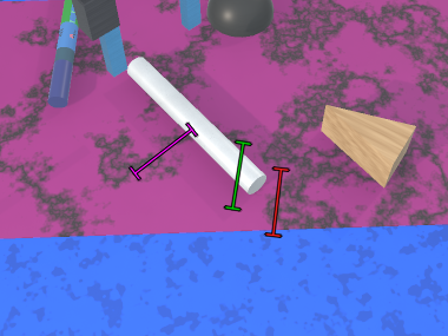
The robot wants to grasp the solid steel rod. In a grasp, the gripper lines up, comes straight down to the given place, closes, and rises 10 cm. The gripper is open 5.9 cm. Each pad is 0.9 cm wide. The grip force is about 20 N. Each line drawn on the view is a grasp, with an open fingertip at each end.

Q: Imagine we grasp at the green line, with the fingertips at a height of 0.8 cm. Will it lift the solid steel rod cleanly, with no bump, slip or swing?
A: No.
